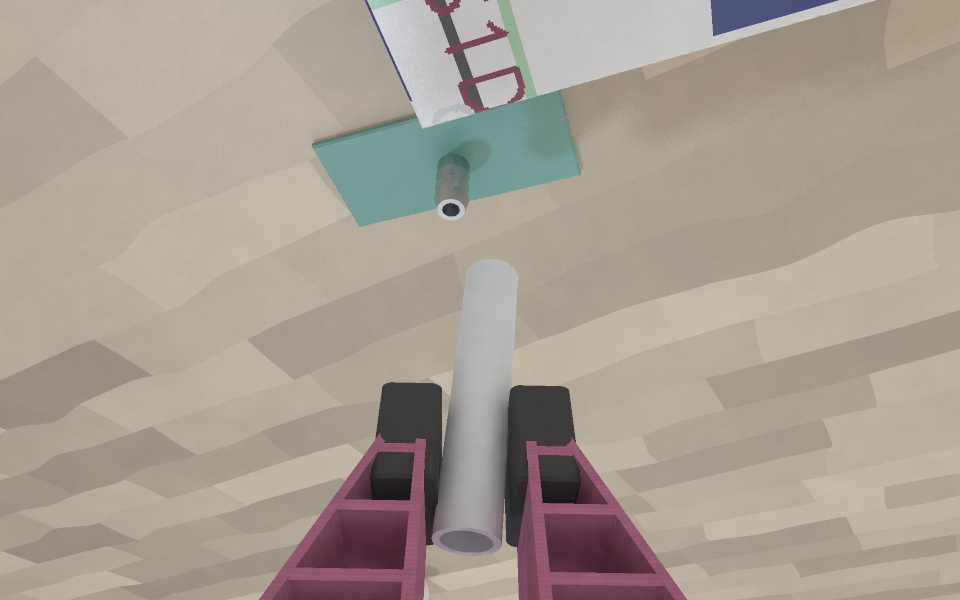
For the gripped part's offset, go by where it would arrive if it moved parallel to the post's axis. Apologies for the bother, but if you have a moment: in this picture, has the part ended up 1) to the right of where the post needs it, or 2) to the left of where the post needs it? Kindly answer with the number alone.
1
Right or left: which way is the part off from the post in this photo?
It's off to the right.
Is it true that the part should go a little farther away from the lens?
No
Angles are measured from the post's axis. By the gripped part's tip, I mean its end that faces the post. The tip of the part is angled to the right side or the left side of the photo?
It is angled to the right side.
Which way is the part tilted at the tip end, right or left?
Right
